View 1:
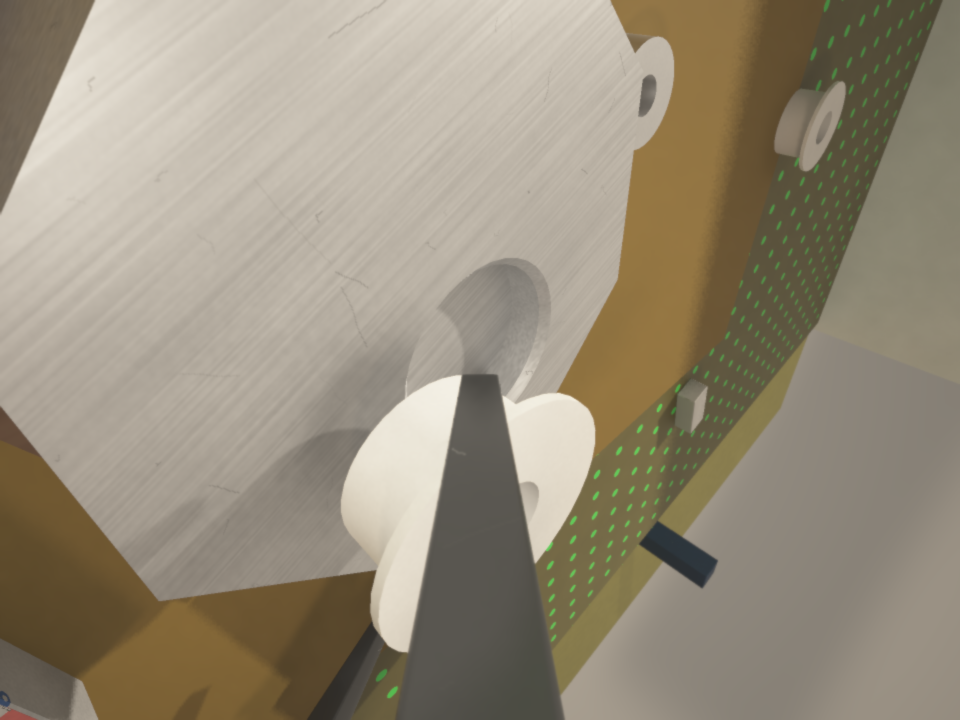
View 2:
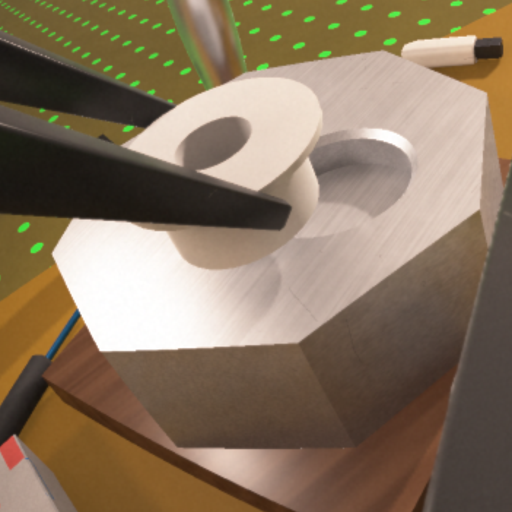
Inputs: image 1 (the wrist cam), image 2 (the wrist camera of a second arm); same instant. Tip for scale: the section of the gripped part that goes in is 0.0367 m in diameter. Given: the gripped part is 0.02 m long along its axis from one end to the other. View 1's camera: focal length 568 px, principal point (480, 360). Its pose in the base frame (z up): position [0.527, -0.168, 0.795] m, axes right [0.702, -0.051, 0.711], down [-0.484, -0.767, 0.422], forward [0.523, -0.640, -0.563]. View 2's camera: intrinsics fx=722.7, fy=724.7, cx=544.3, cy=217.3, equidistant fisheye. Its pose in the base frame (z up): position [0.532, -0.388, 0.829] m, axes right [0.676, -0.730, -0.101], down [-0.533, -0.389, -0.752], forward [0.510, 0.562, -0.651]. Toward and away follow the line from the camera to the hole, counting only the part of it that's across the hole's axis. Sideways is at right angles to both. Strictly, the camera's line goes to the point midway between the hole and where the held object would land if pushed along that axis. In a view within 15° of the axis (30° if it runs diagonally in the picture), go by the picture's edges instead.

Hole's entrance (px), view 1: (485, 356)
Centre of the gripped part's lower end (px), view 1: (426, 461)
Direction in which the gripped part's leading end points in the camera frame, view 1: [-0.69, -0.46, 0.56]
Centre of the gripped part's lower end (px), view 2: (244, 210)
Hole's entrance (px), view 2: (333, 178)
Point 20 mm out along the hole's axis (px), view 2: (311, 112)
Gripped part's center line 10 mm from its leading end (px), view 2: (228, 177)
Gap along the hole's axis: 0.94 cm
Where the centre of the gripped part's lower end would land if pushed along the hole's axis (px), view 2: (258, 240)
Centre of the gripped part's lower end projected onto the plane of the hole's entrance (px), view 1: (395, 436)

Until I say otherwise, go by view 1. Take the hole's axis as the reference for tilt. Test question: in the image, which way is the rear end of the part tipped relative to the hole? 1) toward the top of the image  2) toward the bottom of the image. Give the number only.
2

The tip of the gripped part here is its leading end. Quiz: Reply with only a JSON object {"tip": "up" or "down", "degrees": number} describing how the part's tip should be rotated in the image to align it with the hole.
{"tip": "down", "degrees": 3}

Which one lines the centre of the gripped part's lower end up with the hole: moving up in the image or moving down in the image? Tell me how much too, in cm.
2.39 cm up

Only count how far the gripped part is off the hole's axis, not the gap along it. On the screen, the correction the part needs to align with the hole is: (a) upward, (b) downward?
(a) upward

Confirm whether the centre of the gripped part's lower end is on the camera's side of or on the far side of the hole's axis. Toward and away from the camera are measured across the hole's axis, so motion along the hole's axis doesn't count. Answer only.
Camera's side

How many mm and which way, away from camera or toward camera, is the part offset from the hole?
10.5 mm toward the camera.

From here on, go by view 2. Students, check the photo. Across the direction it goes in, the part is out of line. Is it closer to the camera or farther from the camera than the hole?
Closer
